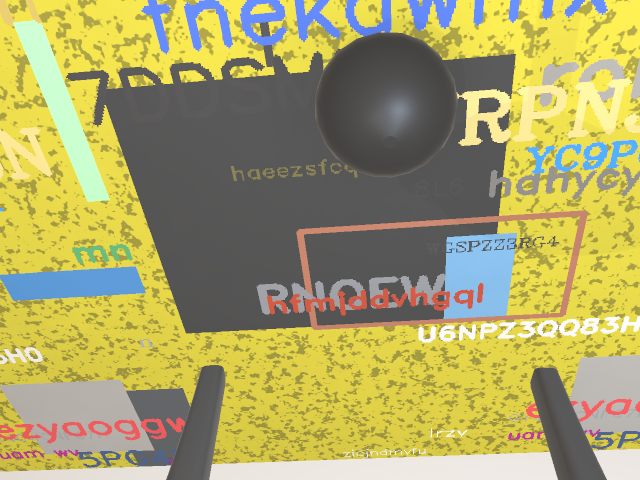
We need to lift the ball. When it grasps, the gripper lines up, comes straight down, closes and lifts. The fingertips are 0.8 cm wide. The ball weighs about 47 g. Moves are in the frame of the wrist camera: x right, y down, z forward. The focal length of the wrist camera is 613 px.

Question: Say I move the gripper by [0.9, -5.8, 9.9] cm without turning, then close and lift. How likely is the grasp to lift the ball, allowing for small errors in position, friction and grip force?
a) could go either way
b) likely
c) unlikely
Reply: c

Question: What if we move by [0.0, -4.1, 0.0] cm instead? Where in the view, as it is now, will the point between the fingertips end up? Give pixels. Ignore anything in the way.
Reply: [377, 201]

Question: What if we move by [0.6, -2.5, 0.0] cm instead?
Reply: [404, 270]
